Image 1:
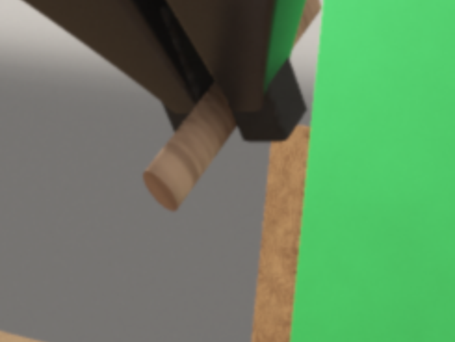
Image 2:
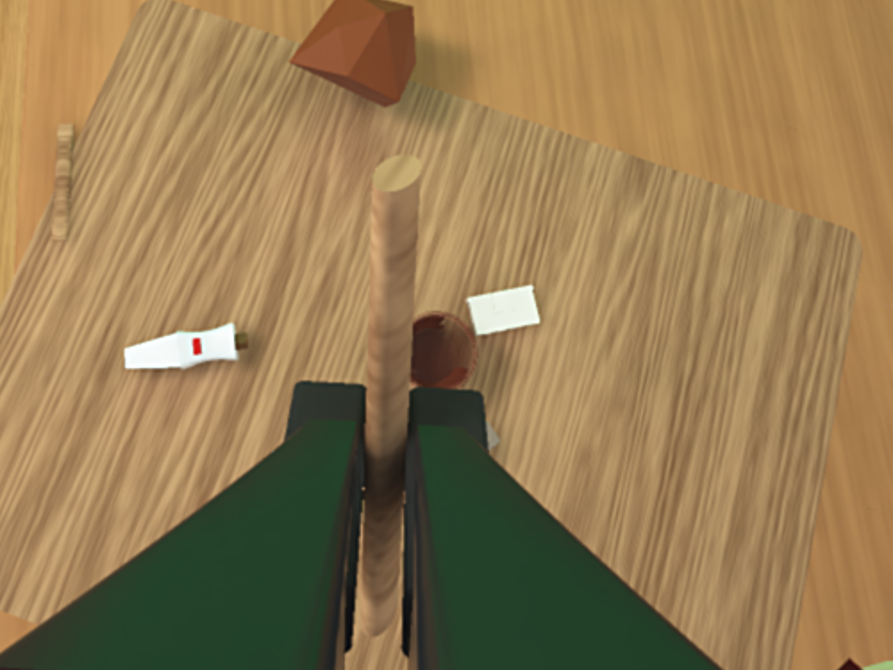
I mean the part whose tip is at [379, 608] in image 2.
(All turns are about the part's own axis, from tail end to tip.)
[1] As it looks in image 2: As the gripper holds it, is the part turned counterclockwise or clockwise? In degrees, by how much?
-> 16 deg clockwise
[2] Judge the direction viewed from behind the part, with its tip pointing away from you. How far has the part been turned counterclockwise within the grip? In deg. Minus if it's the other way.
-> -16
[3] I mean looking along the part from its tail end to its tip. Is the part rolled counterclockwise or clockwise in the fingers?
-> Clockwise
